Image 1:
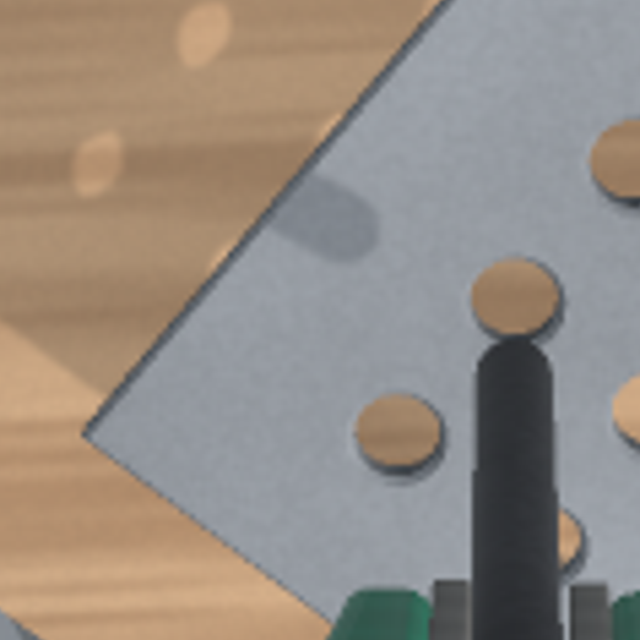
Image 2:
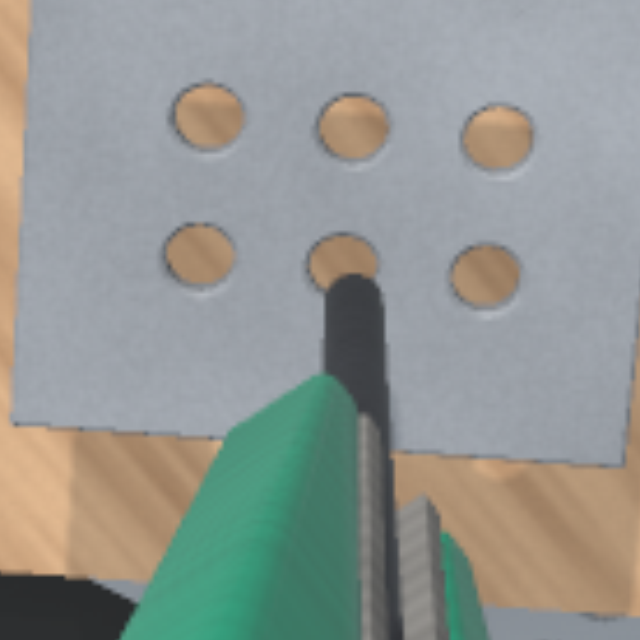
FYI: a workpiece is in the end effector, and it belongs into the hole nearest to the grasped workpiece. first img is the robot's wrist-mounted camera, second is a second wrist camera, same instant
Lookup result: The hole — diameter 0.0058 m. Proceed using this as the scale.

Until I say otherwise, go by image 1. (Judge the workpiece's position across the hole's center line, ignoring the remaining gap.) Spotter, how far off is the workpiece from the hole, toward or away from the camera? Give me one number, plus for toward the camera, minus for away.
-1 mm
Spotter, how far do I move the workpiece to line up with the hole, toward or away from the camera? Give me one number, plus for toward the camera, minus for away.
+1 mm
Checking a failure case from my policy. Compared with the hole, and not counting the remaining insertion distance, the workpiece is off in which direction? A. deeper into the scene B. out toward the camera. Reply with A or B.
A
